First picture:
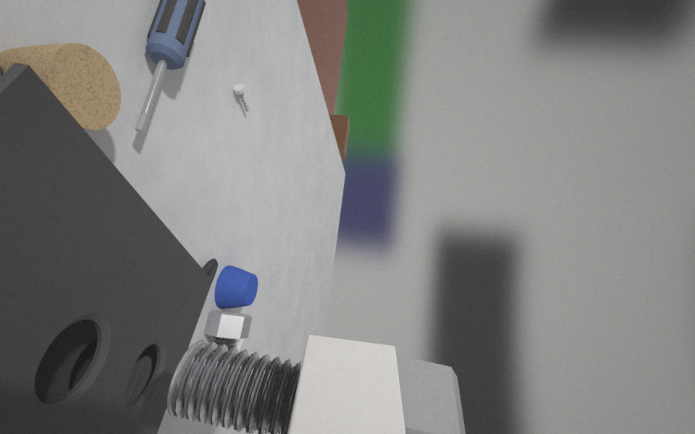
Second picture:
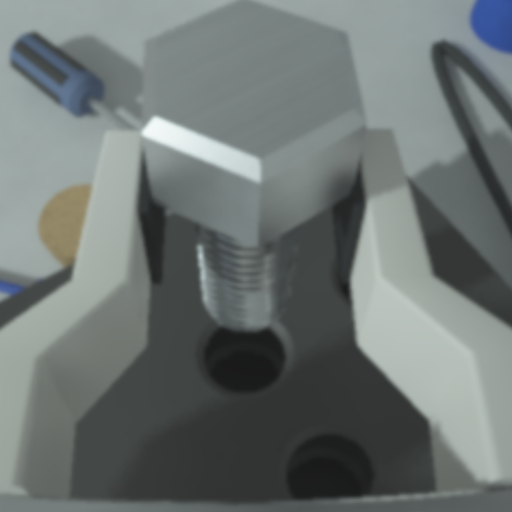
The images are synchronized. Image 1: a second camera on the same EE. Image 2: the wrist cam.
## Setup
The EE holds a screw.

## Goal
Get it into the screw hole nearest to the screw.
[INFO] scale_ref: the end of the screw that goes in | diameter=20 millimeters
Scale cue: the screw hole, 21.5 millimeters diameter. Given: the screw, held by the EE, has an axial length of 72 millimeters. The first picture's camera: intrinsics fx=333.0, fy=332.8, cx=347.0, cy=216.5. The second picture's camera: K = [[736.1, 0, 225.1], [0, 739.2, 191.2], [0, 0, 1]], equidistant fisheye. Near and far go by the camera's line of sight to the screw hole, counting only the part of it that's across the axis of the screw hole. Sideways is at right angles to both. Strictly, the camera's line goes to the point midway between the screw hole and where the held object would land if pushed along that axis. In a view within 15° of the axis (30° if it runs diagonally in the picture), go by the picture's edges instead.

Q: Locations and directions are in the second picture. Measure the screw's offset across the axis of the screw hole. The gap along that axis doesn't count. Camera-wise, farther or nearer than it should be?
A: Farther
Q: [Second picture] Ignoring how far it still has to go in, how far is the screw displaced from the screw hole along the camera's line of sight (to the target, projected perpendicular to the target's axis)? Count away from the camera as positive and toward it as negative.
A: +0.9 mm
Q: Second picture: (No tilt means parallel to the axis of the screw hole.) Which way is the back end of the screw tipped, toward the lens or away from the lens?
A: Toward the lens
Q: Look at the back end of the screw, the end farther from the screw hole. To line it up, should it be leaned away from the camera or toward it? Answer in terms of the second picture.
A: Away
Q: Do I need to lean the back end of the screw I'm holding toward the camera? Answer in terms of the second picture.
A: No.
